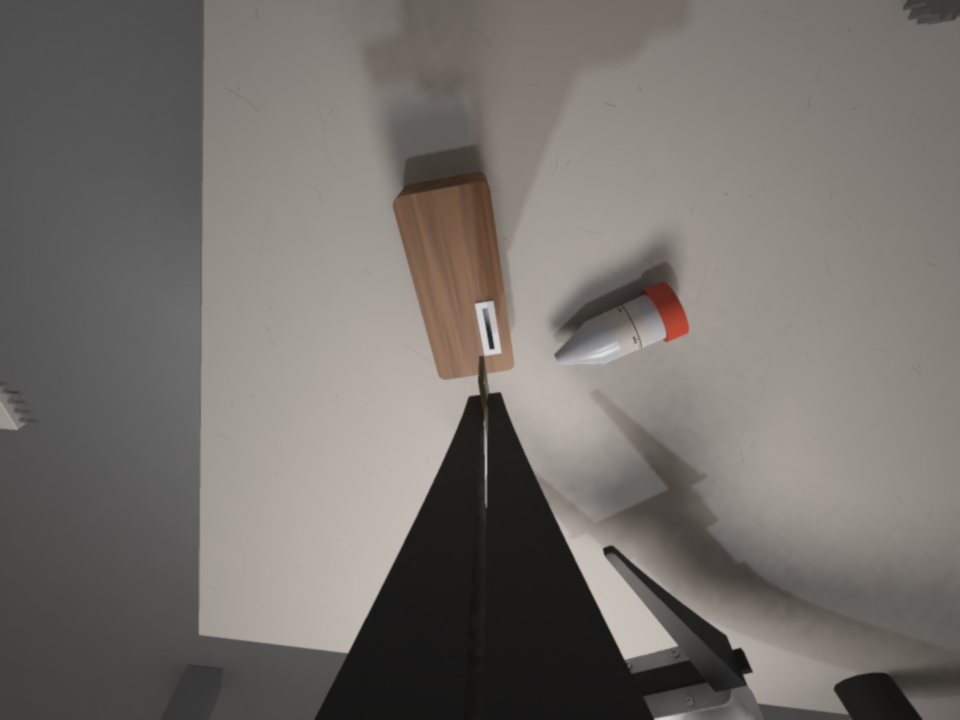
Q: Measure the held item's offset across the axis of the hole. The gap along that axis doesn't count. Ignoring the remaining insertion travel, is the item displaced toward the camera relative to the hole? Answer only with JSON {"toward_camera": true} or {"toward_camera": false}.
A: {"toward_camera": false}
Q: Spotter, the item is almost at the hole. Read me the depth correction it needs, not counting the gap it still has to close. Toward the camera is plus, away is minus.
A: +4.7 mm
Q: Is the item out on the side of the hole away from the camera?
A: Yes
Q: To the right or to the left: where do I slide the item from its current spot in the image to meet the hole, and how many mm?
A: To the right, 3.8 mm
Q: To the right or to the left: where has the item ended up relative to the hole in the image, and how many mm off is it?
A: To the left, 3.8 mm
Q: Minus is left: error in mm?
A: -3.8 mm
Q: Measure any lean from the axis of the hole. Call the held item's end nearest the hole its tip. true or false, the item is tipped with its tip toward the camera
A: false
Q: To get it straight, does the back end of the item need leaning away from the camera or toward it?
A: Away from the camera
